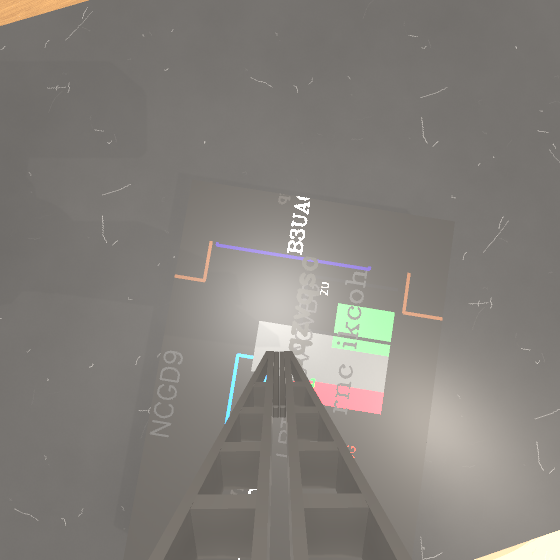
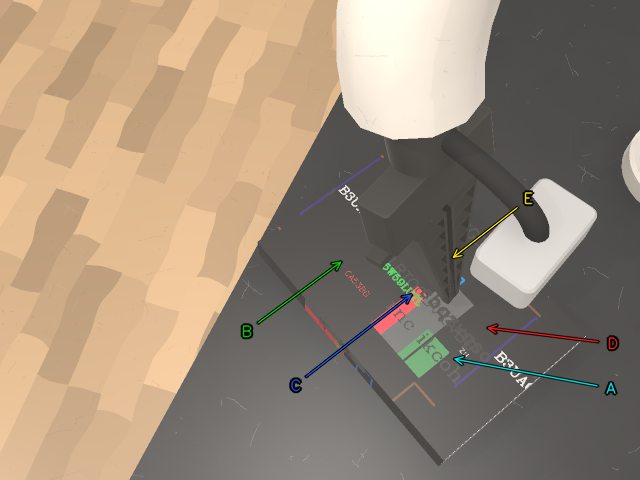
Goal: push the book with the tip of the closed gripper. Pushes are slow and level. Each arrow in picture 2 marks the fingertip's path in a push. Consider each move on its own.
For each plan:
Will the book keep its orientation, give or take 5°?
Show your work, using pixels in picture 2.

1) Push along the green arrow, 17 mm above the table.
Center of mass: (415, 293)
Path: (258, 322) to (340, 262)
Looking along the push, its line passes 53 mm left of the center of mass.
Pushing on the left turns it clockwise.
Answer: No

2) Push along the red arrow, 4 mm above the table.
Center of mass: (415, 293)
Path: (598, 341) to (488, 328)
Looking along the push, its line passes 18 mm left of the center of mass.
Pushing on the left turns it clockwise.
Answer: No
